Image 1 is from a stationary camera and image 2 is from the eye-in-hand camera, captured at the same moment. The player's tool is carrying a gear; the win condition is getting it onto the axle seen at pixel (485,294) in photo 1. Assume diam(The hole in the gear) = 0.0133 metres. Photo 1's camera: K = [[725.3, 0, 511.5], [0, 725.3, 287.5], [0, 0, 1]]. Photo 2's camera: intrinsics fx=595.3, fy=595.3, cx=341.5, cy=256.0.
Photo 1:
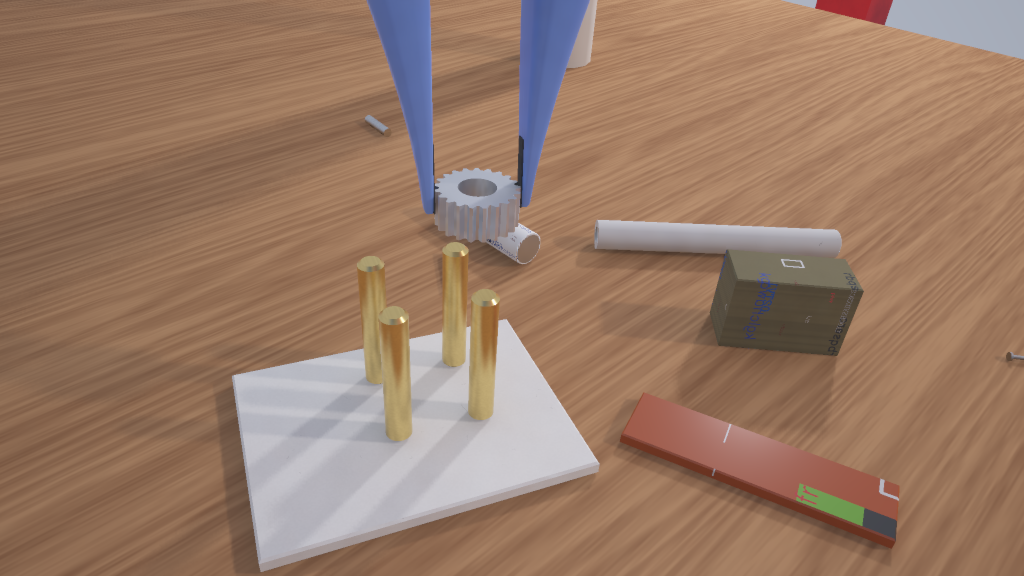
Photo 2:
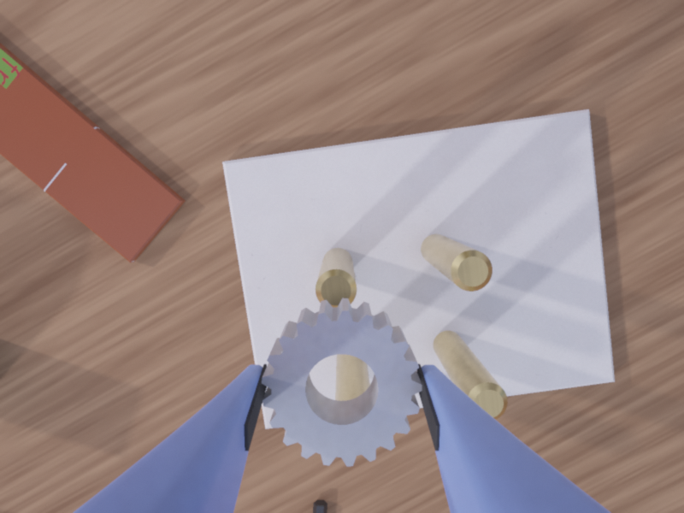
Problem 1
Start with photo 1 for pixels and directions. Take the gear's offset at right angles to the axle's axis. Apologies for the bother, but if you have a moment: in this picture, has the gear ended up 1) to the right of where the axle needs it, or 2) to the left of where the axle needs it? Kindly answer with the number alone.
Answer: 2
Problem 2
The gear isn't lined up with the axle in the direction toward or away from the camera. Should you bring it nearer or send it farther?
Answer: Nearer
